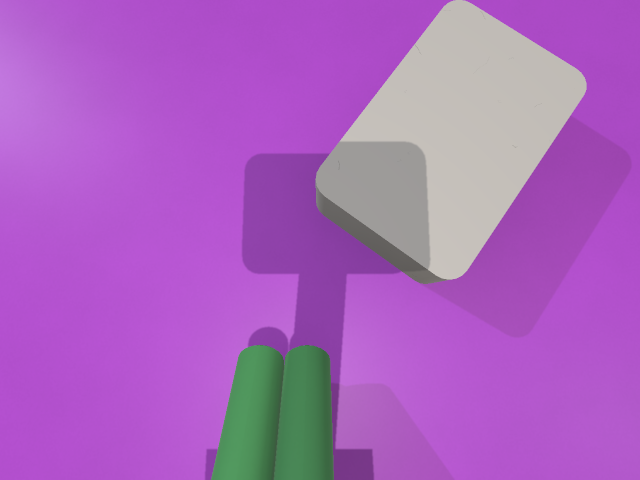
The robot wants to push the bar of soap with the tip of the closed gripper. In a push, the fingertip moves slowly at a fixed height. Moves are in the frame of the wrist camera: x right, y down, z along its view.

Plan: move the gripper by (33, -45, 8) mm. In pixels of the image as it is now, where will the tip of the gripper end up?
(393, 213)

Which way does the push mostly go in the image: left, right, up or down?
up

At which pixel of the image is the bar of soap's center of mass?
(441, 146)

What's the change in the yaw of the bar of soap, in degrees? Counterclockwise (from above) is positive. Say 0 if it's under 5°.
0
